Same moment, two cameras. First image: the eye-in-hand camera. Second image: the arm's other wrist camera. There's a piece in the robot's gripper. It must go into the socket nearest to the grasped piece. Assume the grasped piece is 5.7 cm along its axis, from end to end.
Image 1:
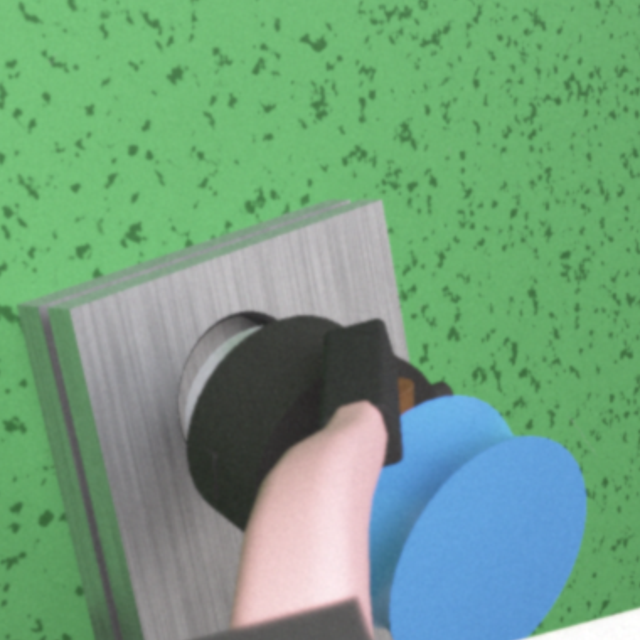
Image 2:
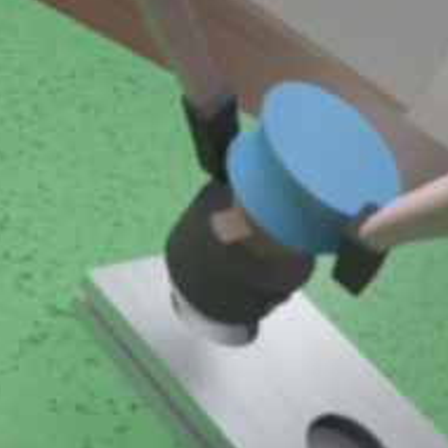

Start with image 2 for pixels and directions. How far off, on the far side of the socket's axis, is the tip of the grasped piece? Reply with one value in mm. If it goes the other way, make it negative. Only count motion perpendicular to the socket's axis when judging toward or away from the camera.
-4.5
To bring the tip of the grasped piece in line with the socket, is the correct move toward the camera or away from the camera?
away
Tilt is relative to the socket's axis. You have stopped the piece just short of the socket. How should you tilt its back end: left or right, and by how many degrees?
Left, 8°
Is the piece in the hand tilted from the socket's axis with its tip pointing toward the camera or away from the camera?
away
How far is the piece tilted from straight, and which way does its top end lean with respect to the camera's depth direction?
15 degrees, top end toward the camera
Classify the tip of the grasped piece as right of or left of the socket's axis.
left
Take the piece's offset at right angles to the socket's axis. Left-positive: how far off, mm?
5.2 mm
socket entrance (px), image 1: (246, 395)
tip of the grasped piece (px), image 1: (253, 398)
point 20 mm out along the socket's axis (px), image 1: (329, 406)
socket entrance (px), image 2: (216, 310)
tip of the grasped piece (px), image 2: (210, 283)
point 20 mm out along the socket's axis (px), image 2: (248, 258)
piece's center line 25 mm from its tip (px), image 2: (257, 232)
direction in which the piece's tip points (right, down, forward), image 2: [-0.53, 0.49, 0.69]
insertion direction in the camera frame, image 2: [-0.49, 0.72, 0.50]
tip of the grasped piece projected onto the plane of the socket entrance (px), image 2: (195, 308)
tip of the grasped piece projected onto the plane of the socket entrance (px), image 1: (213, 393)
